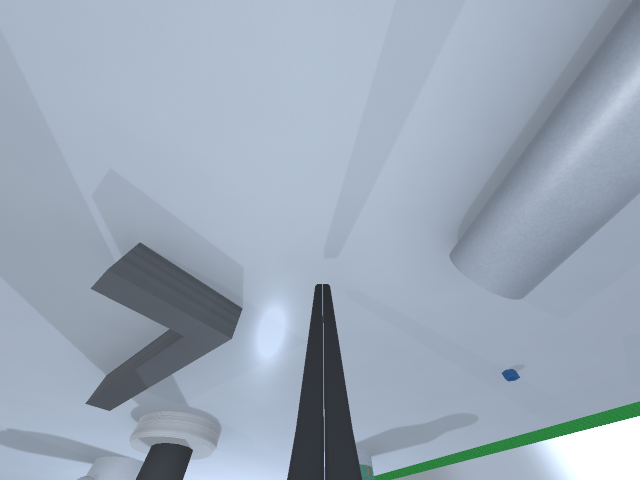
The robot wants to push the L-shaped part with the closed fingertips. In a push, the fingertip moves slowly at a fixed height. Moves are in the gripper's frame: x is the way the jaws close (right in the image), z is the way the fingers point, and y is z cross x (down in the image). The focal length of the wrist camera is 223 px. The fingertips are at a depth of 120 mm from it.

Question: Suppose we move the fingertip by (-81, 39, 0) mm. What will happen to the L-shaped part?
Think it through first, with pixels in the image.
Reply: The push goes from (322, 286) to (196, 331).
In the image, it goes mostly left.
The center of mass is at (157, 347).
The push's line passes through the center of mass.
Pushing left, through the center of mass, slides it with almost no turn.
Answer: It slides along with almost no turn.
